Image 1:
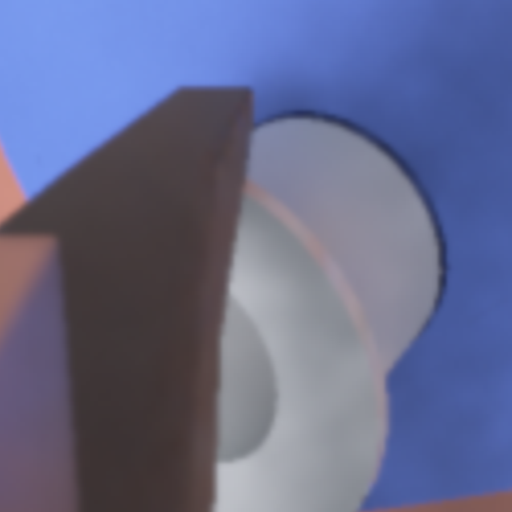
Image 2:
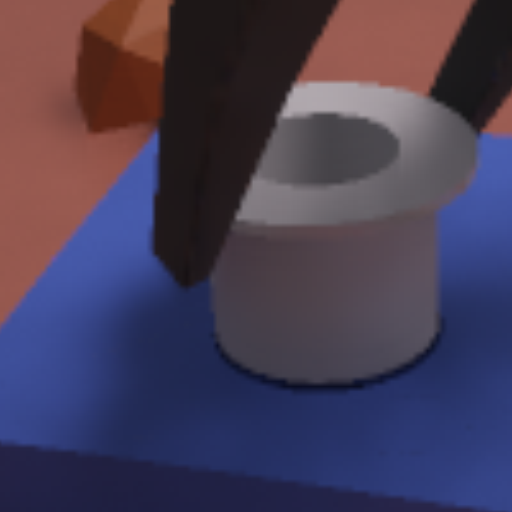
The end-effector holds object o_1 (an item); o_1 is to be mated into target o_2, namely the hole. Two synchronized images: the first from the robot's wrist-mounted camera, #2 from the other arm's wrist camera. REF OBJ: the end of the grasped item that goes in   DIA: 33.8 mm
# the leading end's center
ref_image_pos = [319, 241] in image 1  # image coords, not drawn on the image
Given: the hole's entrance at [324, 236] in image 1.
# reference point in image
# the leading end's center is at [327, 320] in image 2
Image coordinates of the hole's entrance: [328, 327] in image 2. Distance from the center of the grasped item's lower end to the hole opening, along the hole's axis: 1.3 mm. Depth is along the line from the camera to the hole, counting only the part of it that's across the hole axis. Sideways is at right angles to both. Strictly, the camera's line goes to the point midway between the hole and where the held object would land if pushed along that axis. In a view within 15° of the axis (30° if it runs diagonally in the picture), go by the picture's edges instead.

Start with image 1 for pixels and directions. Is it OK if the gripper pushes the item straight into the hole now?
Yes. It's lined up and straight, so slide it straight in.
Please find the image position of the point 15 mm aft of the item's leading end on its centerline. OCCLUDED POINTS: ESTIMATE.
[256, 296]
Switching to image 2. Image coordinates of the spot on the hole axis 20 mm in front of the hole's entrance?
[322, 212]
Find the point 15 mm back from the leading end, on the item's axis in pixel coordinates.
[322, 234]
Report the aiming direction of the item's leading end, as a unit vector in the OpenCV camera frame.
[0.04, 0.71, 0.70]
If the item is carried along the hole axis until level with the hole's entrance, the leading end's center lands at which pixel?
[327, 327]
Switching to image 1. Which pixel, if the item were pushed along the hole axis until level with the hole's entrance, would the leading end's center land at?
[324, 237]
